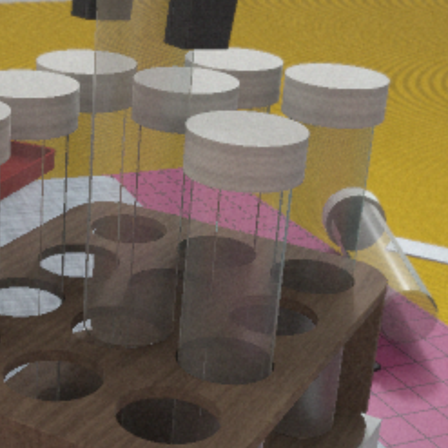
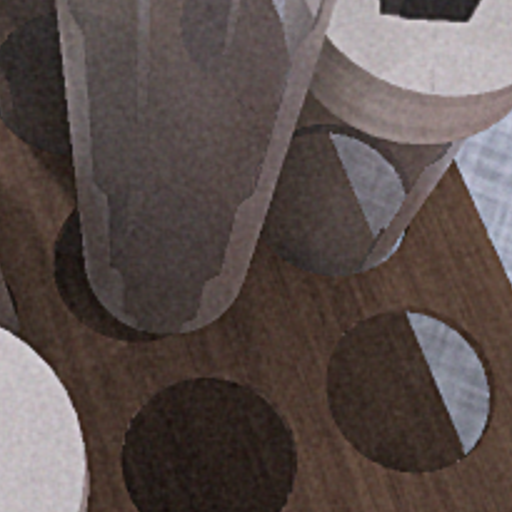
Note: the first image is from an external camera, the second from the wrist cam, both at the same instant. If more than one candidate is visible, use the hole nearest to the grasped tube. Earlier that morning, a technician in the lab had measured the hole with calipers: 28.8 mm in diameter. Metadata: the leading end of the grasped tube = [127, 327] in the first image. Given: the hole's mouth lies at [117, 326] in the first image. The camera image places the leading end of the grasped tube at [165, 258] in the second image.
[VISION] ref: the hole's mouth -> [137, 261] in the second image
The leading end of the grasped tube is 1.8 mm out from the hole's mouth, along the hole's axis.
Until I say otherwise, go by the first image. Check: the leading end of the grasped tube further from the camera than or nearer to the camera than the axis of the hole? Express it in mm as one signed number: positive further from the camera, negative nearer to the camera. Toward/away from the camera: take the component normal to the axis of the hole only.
-3.7

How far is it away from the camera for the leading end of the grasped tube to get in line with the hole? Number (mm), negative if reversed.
3.7

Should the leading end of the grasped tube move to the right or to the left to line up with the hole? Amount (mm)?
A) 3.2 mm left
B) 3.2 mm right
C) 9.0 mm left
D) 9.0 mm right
A

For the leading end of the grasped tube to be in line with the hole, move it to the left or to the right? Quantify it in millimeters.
Left, 3.2 mm

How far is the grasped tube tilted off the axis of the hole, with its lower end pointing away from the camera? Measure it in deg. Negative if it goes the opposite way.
0

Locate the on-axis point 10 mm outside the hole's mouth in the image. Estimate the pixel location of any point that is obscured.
[119, 296]

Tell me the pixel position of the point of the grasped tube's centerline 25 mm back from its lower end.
[132, 251]

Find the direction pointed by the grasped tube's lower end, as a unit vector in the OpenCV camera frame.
[-0.04, 0.93, 0.36]

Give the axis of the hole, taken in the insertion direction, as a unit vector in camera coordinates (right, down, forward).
[-0.04, 0.93, 0.36]

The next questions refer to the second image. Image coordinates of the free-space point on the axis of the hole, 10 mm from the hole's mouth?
[137, 241]

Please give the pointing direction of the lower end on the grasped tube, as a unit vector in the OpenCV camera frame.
[-0.05, 0.27, 0.96]

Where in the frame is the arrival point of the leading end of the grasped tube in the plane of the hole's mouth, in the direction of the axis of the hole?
[165, 262]

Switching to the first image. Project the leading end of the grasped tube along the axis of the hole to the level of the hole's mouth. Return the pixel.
[127, 332]
